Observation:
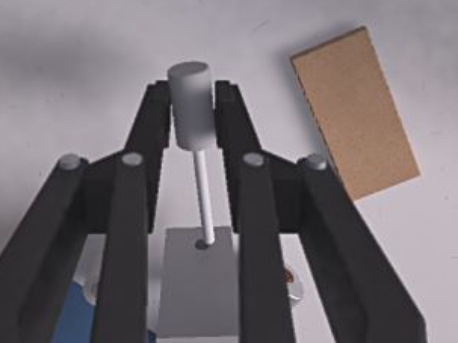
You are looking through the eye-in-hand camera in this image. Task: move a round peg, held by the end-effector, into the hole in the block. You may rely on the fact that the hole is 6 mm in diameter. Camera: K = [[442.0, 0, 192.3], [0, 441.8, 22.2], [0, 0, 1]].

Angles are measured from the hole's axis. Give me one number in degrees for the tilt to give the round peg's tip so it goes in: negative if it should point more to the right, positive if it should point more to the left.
+4°
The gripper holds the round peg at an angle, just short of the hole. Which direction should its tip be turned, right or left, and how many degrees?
Left, 4 degrees
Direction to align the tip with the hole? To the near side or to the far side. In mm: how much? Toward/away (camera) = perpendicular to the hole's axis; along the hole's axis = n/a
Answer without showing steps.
far side, 2 mm
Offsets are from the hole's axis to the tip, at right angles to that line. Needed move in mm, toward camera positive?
-2 mm
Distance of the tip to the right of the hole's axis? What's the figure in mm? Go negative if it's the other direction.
3
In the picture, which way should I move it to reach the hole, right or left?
left
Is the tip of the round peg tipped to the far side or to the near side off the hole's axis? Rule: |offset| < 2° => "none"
none
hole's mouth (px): (202, 244)
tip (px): (208, 240)
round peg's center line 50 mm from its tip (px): (194, 122)
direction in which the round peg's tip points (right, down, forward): [0.11, 0.97, 0.23]
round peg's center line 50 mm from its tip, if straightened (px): (205, 122)
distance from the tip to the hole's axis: 3 mm
